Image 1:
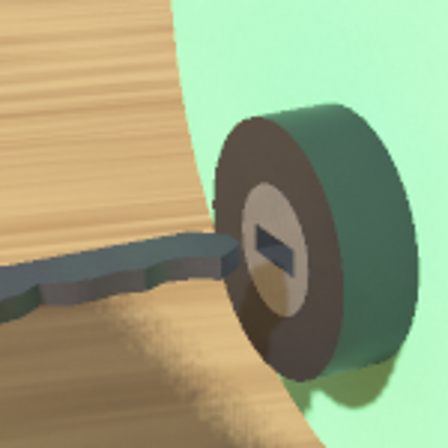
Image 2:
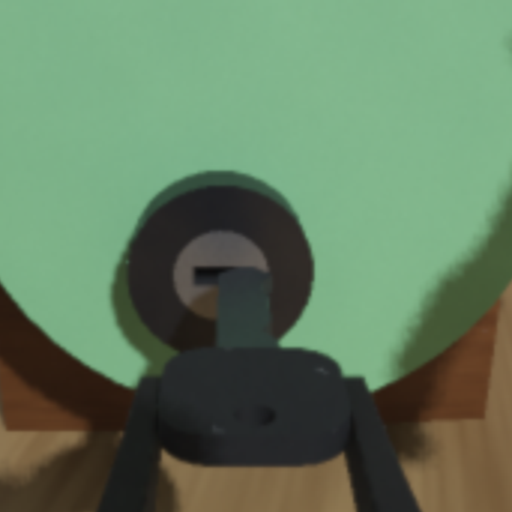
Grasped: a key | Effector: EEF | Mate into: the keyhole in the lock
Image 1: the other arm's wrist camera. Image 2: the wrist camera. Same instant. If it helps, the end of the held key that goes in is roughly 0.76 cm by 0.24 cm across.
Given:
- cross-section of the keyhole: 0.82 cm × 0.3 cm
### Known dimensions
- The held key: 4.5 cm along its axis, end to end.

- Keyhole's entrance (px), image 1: [274, 250]
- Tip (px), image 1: [235, 250]
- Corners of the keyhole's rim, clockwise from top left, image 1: [255, 222], [295, 250], [294, 278], [255, 249]
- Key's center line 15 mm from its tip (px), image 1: [91, 278]
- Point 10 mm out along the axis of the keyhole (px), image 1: [186, 269]
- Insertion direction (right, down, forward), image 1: [0.89, -0.21, 0.41]
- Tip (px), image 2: [246, 275]
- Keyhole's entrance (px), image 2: [221, 276]
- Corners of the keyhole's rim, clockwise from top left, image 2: [192, 266], [249, 265], [249, 285], [192, 286]
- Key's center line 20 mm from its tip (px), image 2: [249, 336]
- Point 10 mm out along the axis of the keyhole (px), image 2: [224, 302]
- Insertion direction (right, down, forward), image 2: [-0.05, -0.36, 0.93]
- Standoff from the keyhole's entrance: 6.2 mm
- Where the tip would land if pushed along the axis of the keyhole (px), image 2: [243, 259]
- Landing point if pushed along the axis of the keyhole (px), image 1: [290, 238]
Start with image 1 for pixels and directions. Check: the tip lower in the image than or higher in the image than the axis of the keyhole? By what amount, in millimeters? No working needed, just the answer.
0.8 mm higher
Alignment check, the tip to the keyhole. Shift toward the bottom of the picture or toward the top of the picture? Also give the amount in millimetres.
0.8 mm down
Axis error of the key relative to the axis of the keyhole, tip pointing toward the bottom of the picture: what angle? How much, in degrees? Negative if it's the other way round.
1
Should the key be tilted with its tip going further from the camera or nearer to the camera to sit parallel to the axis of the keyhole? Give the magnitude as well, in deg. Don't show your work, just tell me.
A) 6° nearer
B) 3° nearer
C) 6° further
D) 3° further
D
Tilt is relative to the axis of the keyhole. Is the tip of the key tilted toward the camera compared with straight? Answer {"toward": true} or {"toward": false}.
{"toward": true}
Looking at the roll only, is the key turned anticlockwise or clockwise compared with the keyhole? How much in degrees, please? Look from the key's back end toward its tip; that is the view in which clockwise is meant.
0°
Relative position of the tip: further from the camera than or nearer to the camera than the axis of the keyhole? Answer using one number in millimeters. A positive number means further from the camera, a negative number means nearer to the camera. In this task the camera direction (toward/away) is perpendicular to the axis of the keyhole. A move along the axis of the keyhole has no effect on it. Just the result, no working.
-4.0
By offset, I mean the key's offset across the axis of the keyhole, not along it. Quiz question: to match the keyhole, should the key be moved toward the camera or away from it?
Away from it
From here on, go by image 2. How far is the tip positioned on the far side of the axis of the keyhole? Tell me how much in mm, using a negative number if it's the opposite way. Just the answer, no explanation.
-2.0
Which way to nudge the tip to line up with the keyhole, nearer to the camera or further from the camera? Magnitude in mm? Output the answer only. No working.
2.0 mm further
